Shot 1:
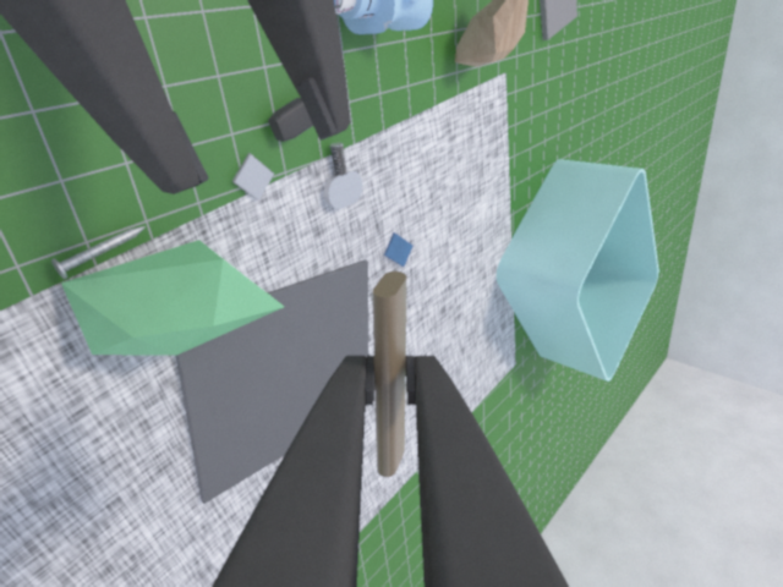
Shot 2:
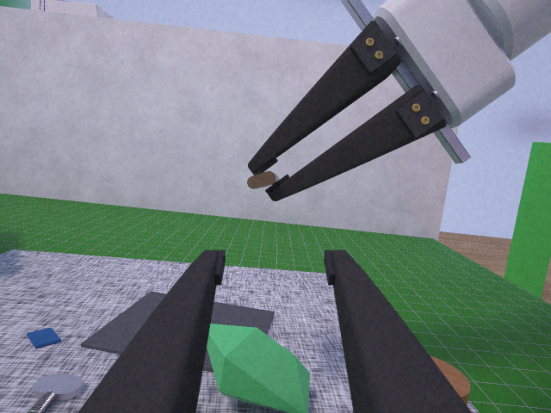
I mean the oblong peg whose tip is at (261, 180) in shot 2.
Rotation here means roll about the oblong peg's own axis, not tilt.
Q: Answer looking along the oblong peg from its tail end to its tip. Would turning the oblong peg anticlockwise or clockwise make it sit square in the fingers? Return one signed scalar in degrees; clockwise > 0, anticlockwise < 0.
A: 19

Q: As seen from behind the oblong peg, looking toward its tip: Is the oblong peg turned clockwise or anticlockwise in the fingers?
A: anticlockwise
